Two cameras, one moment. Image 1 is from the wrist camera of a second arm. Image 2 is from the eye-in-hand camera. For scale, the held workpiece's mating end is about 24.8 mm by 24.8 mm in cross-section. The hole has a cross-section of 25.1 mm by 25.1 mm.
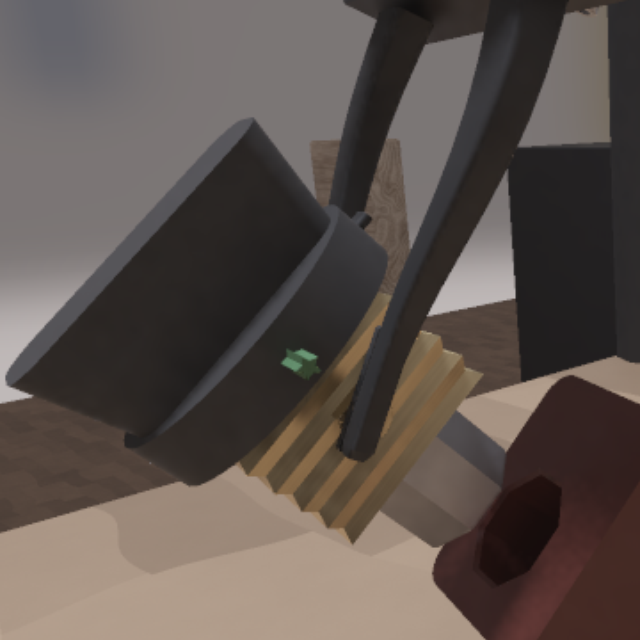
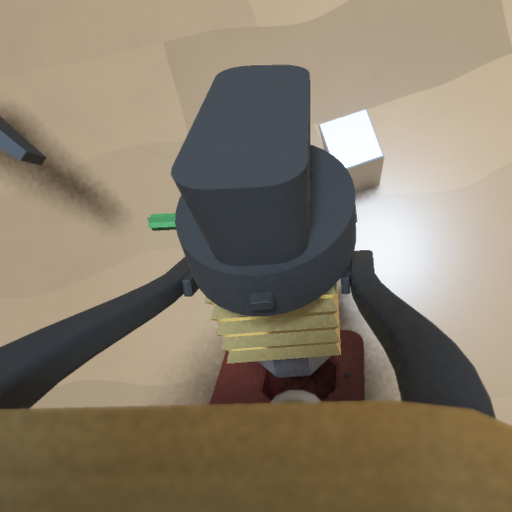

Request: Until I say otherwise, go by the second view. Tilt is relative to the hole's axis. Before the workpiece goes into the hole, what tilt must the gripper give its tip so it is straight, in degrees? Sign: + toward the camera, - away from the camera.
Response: +5.0°
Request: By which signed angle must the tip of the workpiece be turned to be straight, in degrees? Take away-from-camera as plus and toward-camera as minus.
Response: -5.0°
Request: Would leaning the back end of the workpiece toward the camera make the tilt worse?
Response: Yes
